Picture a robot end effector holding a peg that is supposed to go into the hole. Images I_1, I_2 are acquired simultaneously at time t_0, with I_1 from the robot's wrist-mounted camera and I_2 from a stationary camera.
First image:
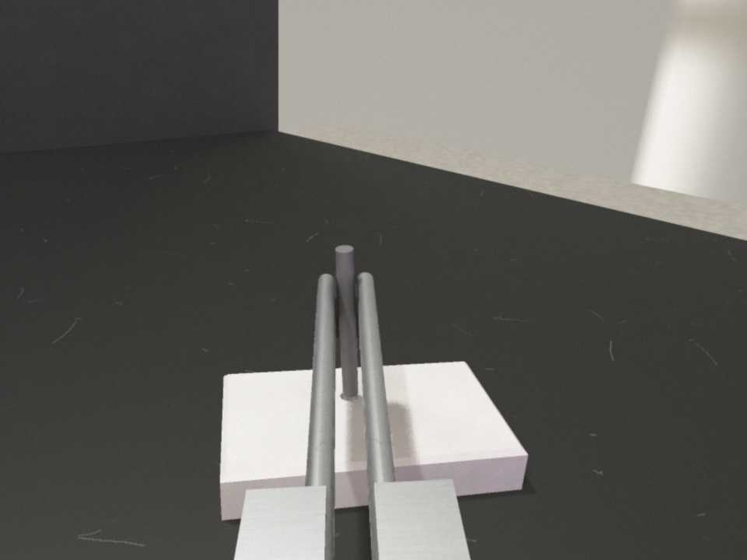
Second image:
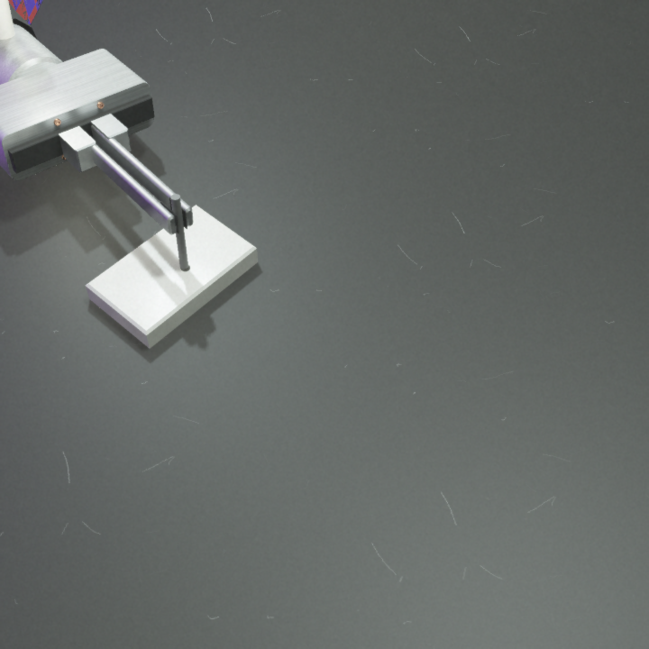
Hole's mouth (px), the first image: [349, 395]
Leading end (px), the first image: [350, 392]
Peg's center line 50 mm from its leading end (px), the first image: [345, 273]
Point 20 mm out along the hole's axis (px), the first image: [351, 349]
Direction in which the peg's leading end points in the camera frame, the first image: [0.02, 0.89, 0.46]
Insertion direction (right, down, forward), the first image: [-0.06, 0.92, 0.38]
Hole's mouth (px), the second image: [185, 267]
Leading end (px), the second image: [184, 265]
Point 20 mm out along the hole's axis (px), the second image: [182, 248]
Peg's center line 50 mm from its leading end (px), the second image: [176, 208]
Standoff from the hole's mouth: 0.0019 m
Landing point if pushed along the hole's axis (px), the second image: [184, 267]
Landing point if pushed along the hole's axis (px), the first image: [350, 396]
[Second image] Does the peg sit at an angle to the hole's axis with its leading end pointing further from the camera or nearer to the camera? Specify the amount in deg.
Nearer, 7°
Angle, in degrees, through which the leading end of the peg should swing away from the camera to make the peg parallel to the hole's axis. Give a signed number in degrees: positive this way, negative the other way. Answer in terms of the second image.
7
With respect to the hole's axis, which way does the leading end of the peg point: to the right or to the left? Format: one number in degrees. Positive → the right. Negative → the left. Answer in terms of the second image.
-2
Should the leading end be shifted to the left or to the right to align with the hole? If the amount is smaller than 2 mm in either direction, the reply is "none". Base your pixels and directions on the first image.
none
